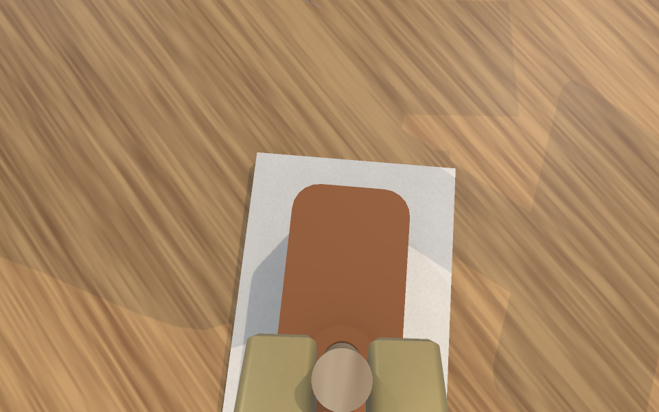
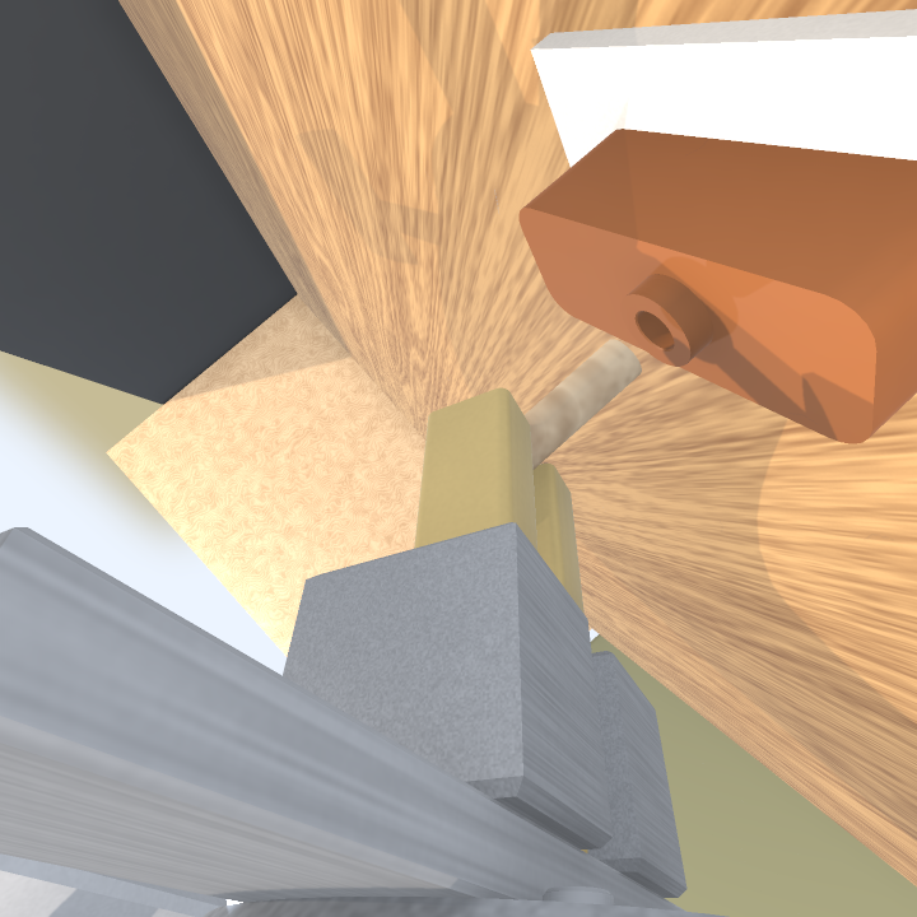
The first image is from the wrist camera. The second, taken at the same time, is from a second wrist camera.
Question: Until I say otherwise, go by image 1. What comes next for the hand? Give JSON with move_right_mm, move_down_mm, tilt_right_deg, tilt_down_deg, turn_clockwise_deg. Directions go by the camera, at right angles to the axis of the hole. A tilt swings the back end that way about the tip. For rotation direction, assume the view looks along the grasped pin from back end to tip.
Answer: {"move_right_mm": 0.0, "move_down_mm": 0.1, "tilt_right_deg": 0, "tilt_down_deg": 0, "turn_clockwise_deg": 0}
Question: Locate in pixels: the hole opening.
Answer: (341, 361)
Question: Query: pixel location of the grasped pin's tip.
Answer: (341, 362)
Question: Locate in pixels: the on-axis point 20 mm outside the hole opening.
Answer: (341, 366)
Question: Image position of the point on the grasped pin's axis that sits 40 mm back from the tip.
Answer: (341, 378)
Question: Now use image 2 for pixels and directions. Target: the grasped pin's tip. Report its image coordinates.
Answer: (624, 357)
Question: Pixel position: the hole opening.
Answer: (654, 331)
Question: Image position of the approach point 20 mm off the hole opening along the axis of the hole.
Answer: (568, 407)
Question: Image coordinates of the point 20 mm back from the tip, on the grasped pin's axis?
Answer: (537, 434)
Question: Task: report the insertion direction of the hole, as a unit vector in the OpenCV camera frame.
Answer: [0.75, -0.66, 0.08]
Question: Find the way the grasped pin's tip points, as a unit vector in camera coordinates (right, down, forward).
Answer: [0.75, -0.66, 0.08]
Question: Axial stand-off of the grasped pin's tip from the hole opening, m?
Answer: 0.0069 m
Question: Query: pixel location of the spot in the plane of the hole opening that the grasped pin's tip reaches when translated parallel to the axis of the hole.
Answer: (653, 331)
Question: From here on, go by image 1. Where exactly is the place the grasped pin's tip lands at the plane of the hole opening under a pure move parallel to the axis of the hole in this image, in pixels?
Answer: (341, 360)
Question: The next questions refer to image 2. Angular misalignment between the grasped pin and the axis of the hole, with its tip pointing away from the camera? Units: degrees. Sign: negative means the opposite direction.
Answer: 0
